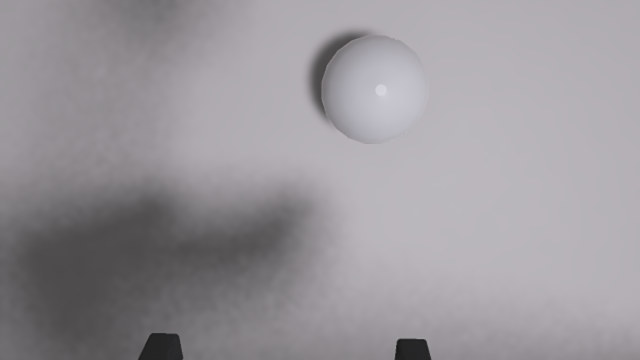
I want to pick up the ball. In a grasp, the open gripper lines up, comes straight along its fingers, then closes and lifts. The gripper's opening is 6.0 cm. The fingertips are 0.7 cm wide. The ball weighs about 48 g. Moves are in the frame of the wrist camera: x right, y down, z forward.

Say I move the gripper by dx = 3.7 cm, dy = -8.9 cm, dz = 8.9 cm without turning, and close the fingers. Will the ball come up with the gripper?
Yes.

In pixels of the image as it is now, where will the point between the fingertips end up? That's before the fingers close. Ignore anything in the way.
(377, 94)

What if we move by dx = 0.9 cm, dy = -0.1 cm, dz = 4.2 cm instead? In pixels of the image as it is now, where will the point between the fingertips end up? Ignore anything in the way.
(319, 302)

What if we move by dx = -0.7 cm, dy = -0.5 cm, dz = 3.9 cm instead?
(278, 293)

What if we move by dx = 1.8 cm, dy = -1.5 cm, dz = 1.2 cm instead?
(347, 282)

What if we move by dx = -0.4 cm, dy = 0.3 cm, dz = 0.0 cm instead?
(275, 359)

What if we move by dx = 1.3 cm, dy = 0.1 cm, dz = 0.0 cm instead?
(335, 352)
